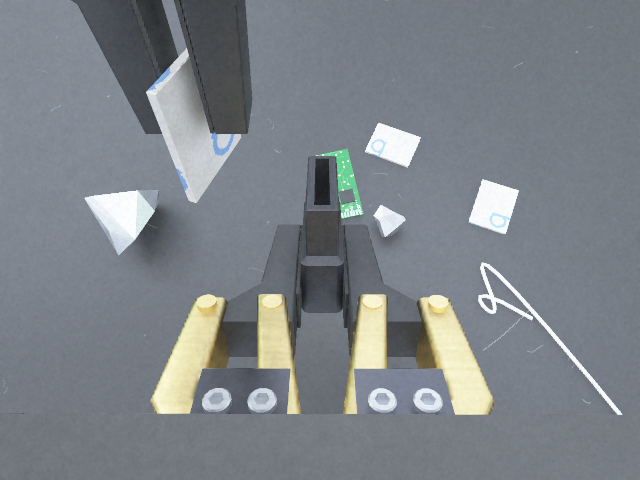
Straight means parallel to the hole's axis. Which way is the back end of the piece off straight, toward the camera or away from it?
Toward the camera, by 20.7°.

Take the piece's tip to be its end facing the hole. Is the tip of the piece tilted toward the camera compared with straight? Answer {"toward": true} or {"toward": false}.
{"toward": false}

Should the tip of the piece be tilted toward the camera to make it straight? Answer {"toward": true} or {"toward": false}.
{"toward": true}

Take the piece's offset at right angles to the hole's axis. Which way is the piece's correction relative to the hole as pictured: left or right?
Right

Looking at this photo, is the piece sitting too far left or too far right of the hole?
It's sitting too far left.

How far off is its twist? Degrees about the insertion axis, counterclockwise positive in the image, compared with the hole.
-20.9

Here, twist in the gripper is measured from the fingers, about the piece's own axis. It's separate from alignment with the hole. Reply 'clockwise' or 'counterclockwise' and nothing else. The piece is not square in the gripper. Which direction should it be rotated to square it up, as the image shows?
counterclockwise

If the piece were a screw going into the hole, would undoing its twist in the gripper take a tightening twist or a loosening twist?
It would take a loosening twist of 20.9 degrees.

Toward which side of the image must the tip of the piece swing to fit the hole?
Left

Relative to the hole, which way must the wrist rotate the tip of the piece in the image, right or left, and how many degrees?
Left, 2.6 degrees

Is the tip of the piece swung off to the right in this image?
Yes.
